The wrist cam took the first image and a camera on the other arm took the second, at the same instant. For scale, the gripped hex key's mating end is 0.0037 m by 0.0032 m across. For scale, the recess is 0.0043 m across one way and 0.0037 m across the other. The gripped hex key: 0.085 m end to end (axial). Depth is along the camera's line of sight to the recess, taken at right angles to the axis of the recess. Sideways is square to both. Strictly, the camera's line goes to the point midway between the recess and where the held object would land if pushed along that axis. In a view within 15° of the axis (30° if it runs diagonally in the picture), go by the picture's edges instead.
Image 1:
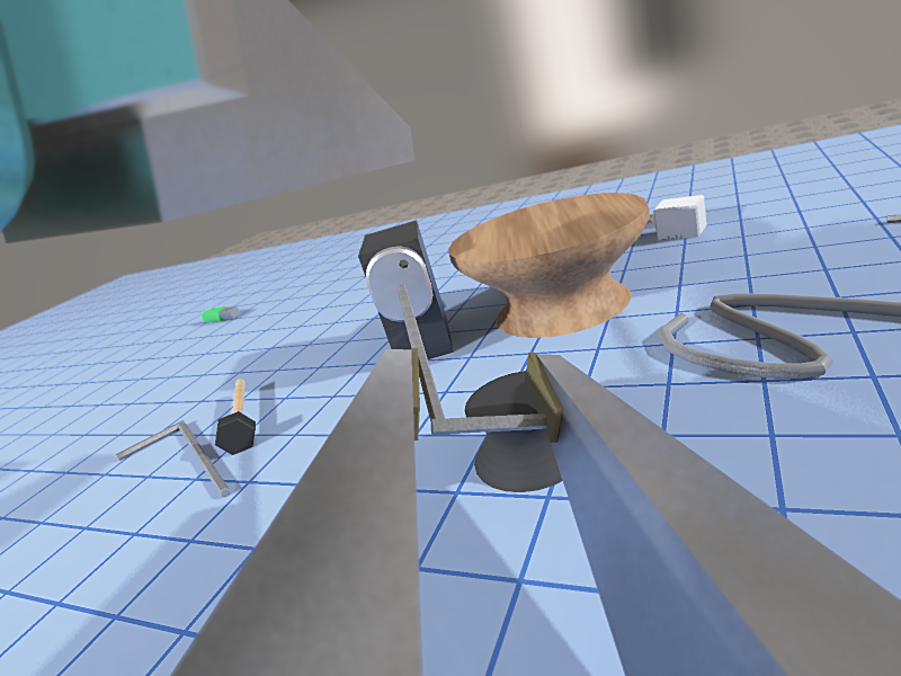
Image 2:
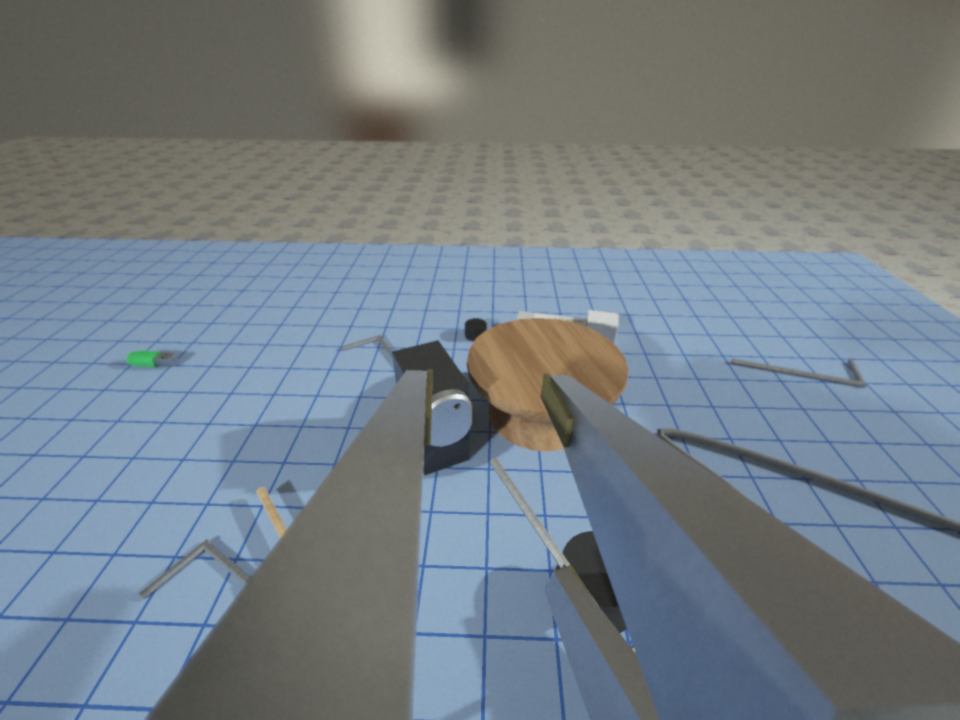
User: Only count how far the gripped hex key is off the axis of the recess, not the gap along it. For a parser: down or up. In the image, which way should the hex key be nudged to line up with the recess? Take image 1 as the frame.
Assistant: down

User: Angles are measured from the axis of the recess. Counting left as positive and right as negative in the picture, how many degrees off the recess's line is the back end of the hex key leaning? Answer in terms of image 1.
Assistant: -7°

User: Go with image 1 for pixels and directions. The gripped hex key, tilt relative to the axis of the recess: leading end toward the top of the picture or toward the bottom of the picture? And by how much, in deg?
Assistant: Up, 6°

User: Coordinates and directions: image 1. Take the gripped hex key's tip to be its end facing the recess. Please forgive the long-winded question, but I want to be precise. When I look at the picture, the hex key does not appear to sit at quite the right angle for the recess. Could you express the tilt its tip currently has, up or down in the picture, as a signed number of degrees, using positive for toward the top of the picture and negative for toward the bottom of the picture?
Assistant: +6°

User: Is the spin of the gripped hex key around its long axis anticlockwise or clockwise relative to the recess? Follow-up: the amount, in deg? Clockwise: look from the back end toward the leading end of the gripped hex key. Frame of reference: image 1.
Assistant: Unclear from this view: somewhere between 46° clockwise and 15° clockwise. A closer look or another angle would help.
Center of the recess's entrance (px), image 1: (403, 264)
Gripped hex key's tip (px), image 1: (401, 288)
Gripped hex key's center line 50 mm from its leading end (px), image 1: (420, 357)
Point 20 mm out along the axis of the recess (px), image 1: (403, 277)
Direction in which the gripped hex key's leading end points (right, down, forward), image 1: [-0.20, -0.47, 0.86]
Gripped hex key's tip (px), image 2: (492, 460)
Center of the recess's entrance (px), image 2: (457, 406)
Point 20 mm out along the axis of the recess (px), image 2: (474, 433)
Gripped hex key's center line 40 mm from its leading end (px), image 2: (547, 540)
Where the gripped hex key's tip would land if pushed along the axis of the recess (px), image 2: (457, 403)
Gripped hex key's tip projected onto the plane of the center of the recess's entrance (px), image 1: (402, 260)

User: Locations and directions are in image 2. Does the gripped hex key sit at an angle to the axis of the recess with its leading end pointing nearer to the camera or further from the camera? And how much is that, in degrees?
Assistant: Nearer, 9°
